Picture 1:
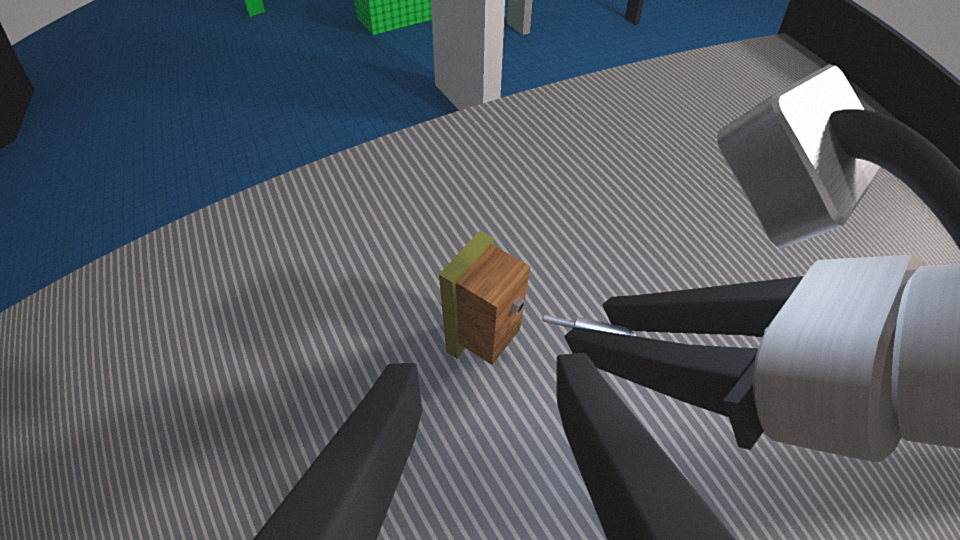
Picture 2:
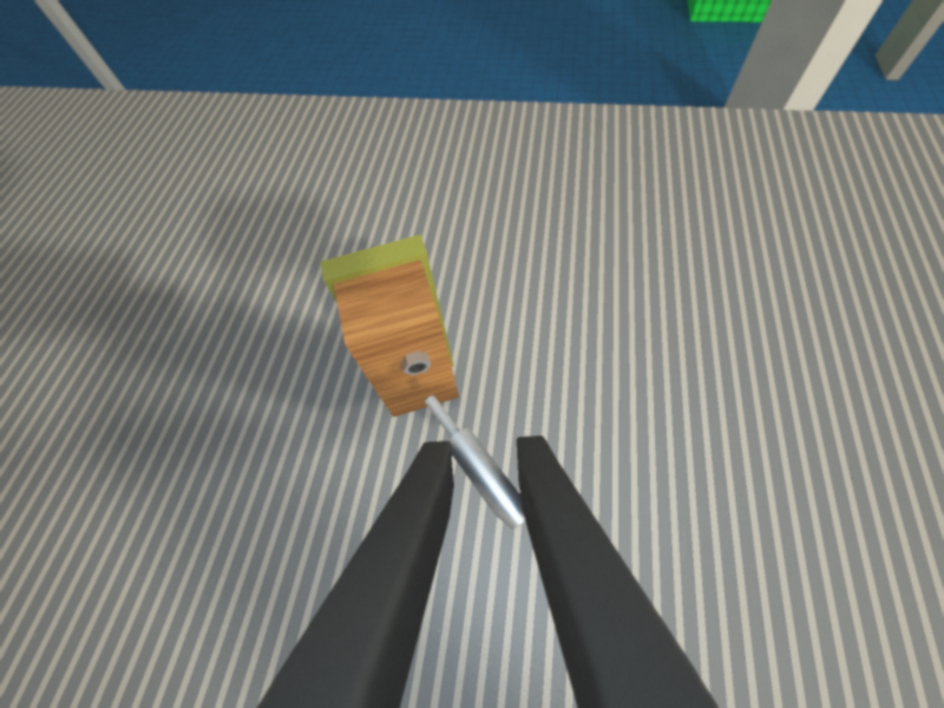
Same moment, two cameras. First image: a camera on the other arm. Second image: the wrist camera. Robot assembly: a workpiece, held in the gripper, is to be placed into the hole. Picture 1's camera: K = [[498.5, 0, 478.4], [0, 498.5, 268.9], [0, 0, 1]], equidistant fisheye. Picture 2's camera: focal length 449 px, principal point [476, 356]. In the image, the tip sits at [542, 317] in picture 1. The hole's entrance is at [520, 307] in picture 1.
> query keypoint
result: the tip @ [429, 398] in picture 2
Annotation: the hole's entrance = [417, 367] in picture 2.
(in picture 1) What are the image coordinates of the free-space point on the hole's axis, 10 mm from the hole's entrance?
[536, 316]

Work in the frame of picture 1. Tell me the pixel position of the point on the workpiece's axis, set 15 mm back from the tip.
[569, 323]

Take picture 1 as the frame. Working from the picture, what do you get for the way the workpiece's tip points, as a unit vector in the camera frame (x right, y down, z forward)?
[-0.96, -0.22, 0.18]

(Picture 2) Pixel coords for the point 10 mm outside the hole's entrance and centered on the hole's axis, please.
[423, 392]

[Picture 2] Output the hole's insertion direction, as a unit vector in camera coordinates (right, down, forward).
[-0.29, -0.84, 0.46]

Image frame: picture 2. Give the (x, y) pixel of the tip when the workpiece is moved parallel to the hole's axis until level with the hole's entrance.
[420, 365]

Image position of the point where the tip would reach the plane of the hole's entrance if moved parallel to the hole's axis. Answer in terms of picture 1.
[522, 305]

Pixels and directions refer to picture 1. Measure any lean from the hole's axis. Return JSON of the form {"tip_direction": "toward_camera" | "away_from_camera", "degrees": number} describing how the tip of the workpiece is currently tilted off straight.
{"tip_direction": "toward_camera", "degrees": 8}

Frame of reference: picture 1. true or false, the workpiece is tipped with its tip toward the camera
true

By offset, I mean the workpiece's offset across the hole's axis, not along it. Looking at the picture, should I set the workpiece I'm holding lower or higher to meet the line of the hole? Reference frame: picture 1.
lower
